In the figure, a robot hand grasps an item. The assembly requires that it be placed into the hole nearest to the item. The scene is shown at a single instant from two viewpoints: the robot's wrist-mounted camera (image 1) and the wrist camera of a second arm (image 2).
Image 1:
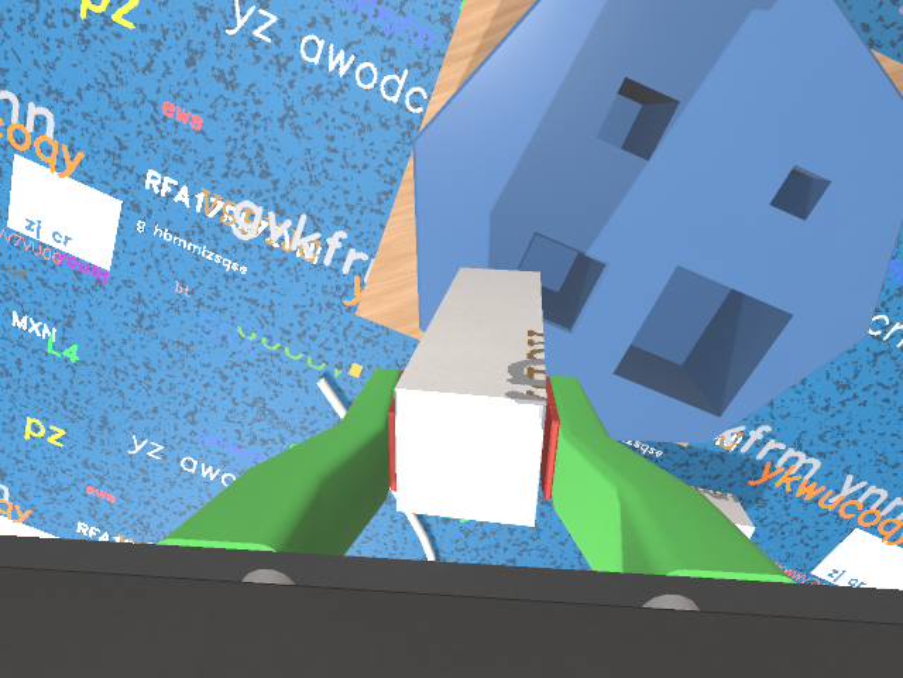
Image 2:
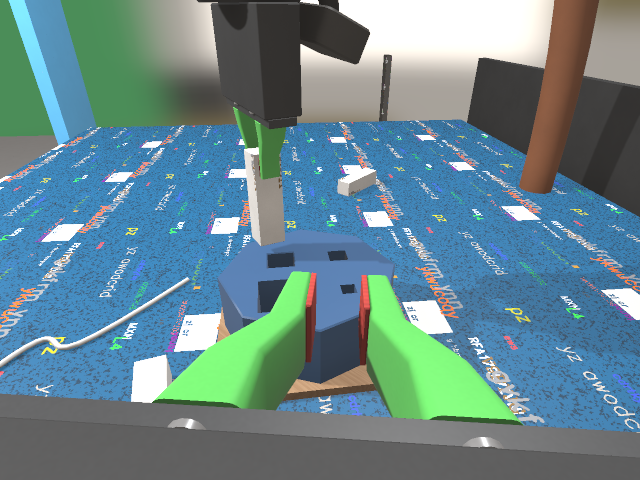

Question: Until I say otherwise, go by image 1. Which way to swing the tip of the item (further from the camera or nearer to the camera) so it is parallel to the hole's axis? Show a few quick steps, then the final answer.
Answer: Tip at (497, 307)
50 mm back along its center line: (481, 385)
If it were straight, that would be at (497, 392)
The difference has a component of 9.0 px nearer to the camera
At about 4.62 px/mm, that's 9.0 / 4.62 = 1.9 mm
Its back end leans asin(1.9 / 50) = 2° that way, so its tip points further from the camera
Final answer: Nearer
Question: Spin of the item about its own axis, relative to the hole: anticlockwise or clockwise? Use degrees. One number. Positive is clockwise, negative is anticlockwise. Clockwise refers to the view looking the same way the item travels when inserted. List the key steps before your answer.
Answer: Across its tip, its midline runs from (461, 304) to (535, 309)
Matched to the hole, that would run from (463, 292) to (531, 322)
So it's rolled about 21° anticlockwise
Final answer: -21
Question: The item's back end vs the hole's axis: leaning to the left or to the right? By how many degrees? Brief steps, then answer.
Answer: Tip at (497, 307)
50 mm back along its center line: (481, 385)
If it were straight, that would be at (497, 392)
The difference has a component of 14.3 px to the left
At about 5.15 px/mm, that's 14.3 / 5.15 = 2.8 mm
Its back end leans asin(2.8 / 50) = 3° that way, so its tip points to the right
Final answer: 3 degrees left
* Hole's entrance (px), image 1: (554, 284)
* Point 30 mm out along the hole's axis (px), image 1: (566, 320)
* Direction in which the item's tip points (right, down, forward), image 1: [0.14, -0.36, 0.92]
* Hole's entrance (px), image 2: (280, 259)
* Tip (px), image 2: (268, 239)
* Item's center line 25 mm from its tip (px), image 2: (266, 211)
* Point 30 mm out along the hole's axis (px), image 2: (278, 228)
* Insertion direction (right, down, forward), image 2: [0.00, 0.86, 0.51]
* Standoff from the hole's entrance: 12.6 mm
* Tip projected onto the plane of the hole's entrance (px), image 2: (269, 251)
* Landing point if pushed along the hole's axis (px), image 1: (497, 293)
